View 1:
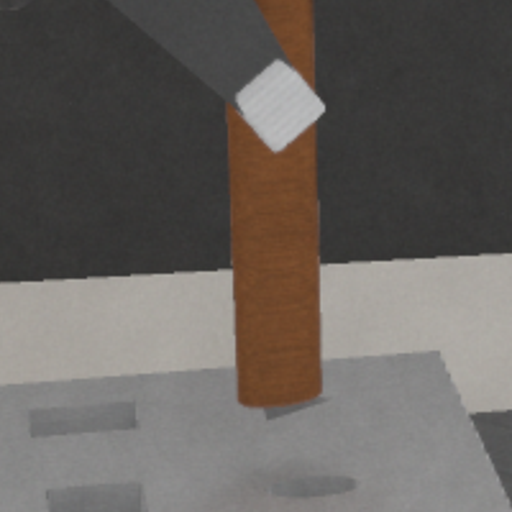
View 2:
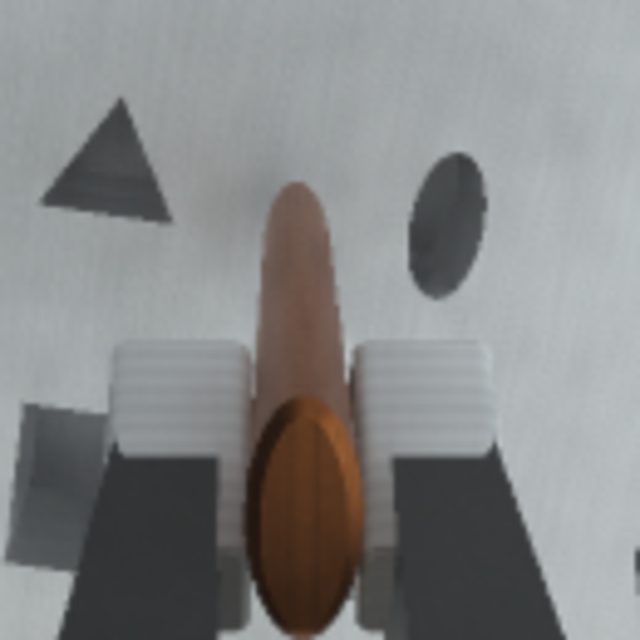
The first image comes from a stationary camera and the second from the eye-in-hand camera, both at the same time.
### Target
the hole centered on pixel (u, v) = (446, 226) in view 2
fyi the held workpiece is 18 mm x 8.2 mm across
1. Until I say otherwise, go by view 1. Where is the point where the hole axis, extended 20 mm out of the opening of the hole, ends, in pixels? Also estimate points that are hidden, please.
(310, 395)
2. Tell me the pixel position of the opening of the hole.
(313, 486)
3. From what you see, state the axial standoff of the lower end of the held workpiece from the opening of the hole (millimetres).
11
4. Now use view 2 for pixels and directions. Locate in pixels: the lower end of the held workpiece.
(296, 253)
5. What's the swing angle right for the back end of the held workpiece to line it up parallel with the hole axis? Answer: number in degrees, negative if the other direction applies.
1
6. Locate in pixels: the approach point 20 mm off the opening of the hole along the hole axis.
(467, 263)
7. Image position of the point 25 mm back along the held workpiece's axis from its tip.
(298, 302)
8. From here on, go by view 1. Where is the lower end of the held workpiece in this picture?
(280, 401)
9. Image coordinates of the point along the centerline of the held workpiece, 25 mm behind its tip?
(276, 286)
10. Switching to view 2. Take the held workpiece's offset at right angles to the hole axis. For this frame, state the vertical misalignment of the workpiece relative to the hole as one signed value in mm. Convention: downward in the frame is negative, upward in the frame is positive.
-1 mm
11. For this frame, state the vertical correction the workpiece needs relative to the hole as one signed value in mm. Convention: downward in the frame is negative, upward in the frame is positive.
+1 mm
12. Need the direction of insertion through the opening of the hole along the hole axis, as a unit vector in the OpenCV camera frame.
[0.00, -0.25, 0.97]
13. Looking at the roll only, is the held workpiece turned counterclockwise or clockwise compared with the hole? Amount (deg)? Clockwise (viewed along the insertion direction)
9° counterclockwise
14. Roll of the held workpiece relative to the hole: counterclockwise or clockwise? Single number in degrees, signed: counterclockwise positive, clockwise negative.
9
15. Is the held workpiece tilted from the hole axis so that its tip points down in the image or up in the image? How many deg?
1° down
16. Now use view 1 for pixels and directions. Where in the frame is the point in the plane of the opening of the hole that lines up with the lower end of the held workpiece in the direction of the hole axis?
(282, 449)
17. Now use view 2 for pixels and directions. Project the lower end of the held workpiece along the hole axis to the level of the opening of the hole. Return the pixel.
(294, 233)
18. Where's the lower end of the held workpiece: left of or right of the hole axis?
Left
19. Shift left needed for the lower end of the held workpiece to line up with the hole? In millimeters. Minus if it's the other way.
-20
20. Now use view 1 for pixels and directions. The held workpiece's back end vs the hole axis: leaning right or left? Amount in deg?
1° right
